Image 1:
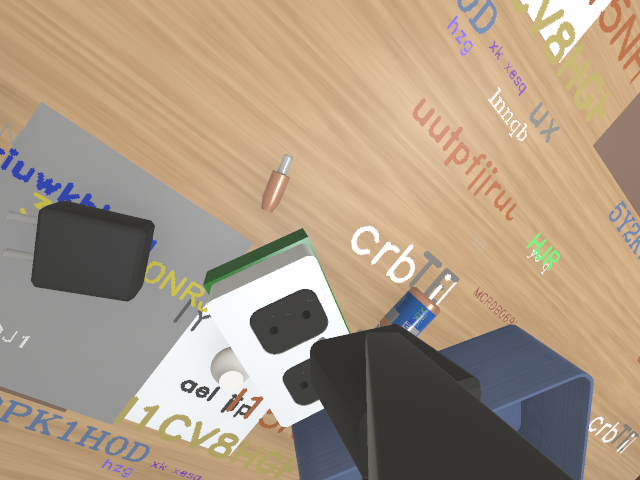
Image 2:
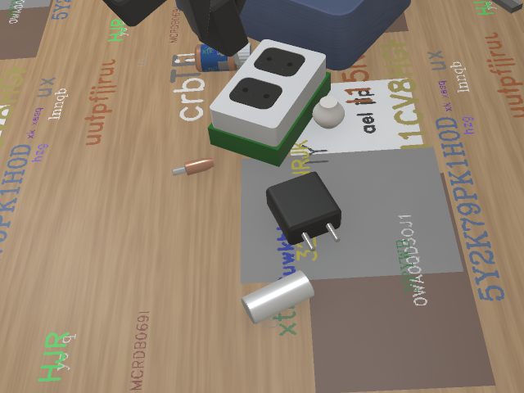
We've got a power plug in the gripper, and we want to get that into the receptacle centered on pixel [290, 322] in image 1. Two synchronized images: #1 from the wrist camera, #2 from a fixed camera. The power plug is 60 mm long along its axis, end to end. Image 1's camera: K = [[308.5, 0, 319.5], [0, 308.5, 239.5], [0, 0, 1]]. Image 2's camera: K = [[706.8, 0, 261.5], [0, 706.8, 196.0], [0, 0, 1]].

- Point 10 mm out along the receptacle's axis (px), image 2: (254, 83)
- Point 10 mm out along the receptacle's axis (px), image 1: (292, 333)
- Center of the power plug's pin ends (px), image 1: (341, 337)
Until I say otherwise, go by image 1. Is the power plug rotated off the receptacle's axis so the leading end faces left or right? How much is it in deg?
Left, 9.7°
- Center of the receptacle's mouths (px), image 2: (255, 93)
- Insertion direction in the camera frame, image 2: [0.08, 0.65, 0.76]
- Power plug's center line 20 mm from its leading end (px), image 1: (361, 359)
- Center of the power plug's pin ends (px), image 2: (230, 58)
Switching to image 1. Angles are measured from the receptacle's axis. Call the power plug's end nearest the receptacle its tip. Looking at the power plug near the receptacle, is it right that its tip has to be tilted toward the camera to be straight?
Yes
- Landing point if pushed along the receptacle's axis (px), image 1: (327, 308)
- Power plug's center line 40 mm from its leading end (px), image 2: (214, 16)
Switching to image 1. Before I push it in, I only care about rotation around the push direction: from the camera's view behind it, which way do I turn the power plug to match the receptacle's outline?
Counterclockwise
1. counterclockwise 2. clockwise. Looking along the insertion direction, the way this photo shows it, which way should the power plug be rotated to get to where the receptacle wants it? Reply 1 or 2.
1
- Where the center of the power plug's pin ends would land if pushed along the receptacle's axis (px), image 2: (234, 84)
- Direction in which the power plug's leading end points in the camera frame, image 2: [0.27, 0.63, 0.73]
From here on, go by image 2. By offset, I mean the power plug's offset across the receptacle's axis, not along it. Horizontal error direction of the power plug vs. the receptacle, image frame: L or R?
L
